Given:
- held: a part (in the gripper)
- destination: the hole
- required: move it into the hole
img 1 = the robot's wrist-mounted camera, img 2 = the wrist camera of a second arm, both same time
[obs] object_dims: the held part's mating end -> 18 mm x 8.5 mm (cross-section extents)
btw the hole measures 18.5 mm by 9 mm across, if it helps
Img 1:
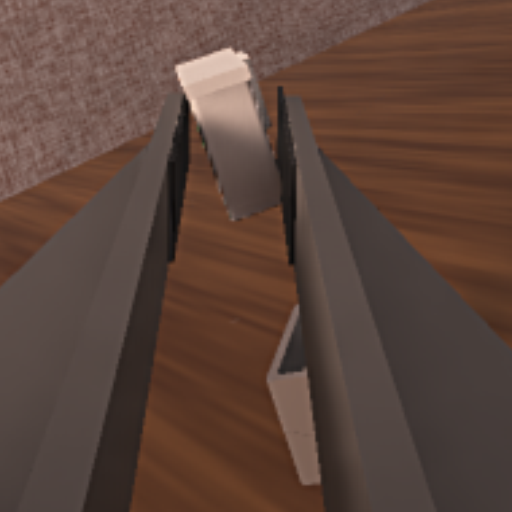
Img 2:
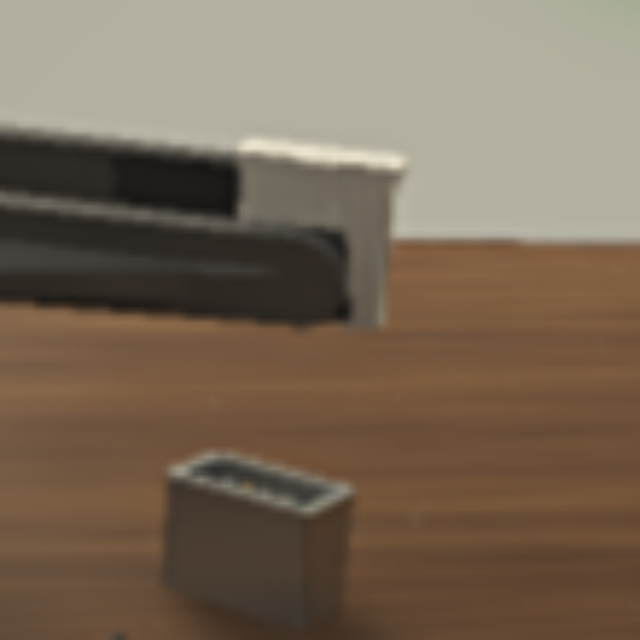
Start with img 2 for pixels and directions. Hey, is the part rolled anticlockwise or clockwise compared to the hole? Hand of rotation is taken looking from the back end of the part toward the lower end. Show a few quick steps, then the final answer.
Across its lower end, its midline runs from [236, 306] to [381, 324]
Matched to the hole, that would run from [247, 301] to [372, 329]
So it's rolled about 23° anticlockwise
Answer: anticlockwise
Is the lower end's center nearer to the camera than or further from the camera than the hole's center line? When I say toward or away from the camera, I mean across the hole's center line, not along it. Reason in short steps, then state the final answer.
Img 2: lower end at [309, 315], hole at [261, 480]
Img 1: lower end at [251, 195], hole at [319, 334]
Let g be the gap along the axis, d the offset away from img 2's camera, and s the offset to the right in img 2
s ≈ 4.1 mm
In img 2 it looks 20.6 mm out along the axis: 0.95 g + 0.32 d = 20.6
In img 1 it looks -2.9 mm across the axis (right is positive): -0.98 d - 0.2 s = -2.9
Solving: g = 21.0 mm, d = 2.1 mm
Answer: further
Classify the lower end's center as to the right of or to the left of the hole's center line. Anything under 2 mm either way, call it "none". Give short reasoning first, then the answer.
Lower end at [309, 315], hole at [261, 480]
Gap along the axis ≈ 21.1 mm
Pushed straight in, it lands at [294, 478]
Its miss has a component of 33.0 px to the right
Scale that way ≈ 8.02 px/mm
Offset = 33.0 / 8.02 = 4.1 mm
Answer: right
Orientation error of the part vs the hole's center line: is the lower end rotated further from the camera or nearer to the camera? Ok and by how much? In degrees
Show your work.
If it were straight, the part would be seen about 76° from end-on
It's seen about 76° from end-on
Its back end leans 76 - 76 = 0°
Answer: 0°
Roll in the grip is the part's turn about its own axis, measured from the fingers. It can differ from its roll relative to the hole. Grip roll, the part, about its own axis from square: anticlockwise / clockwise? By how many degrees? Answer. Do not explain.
anticlockwise, 8°
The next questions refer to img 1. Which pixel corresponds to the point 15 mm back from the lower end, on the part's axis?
[219, 97]
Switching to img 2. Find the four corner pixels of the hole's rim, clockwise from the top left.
[179, 471], [219, 456], [343, 489], [306, 507]
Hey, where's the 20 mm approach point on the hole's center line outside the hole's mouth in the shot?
[274, 325]
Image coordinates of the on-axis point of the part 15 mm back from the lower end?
[319, 194]
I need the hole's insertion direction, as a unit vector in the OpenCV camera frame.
[-0.10, 0.96, 0.28]
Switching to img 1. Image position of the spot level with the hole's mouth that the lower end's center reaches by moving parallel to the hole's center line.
[296, 329]
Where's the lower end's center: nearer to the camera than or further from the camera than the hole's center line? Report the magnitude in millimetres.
further, 3.6 mm
